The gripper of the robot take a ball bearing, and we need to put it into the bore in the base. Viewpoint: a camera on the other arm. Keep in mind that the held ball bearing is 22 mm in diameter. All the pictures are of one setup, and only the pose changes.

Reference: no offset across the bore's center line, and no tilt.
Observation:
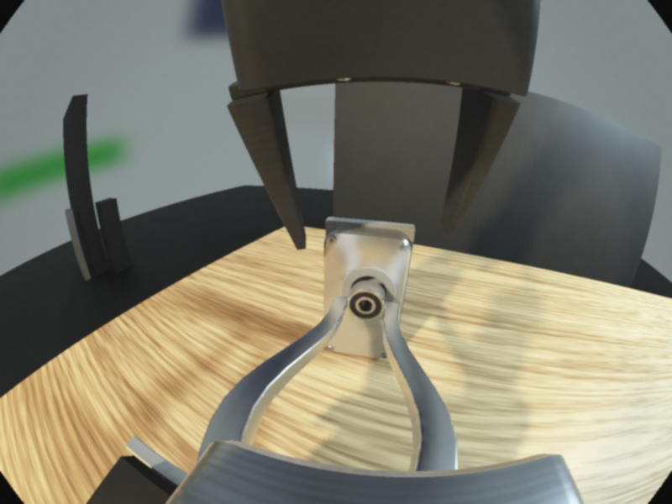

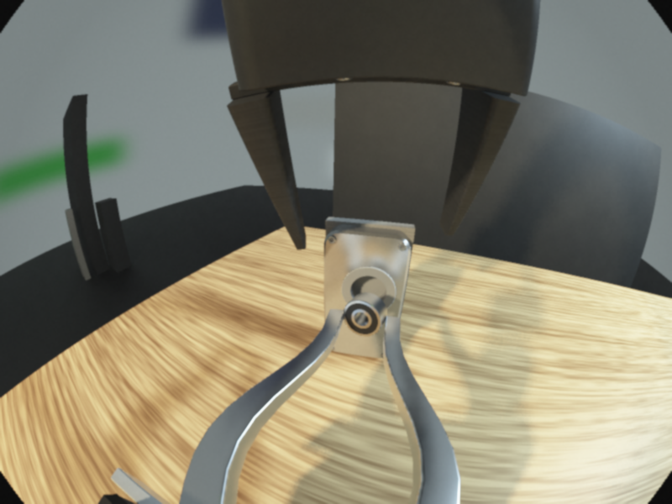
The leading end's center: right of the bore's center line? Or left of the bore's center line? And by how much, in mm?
Right, 2.3 mm

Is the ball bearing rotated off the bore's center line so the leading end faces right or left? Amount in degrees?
Right, 16 degrees
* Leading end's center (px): [368, 310]

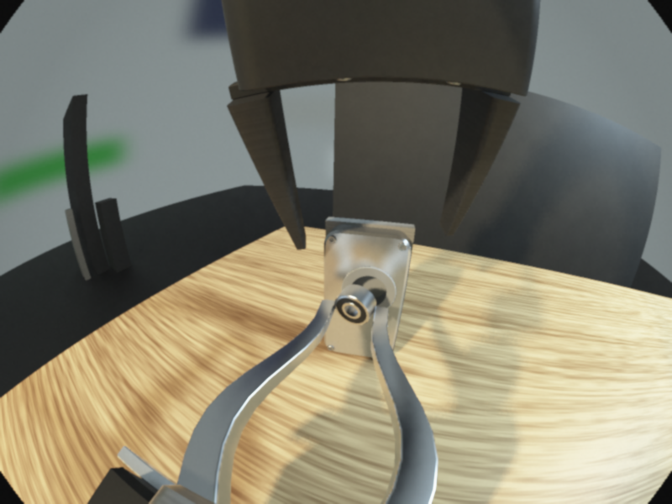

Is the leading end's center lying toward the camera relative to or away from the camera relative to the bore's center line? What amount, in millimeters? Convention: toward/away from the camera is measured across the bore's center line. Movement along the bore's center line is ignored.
Toward, 0.2 mm

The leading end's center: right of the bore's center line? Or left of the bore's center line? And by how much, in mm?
Left, 4.5 mm

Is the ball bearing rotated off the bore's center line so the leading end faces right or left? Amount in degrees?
Right, 15 degrees
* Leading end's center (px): [359, 299]
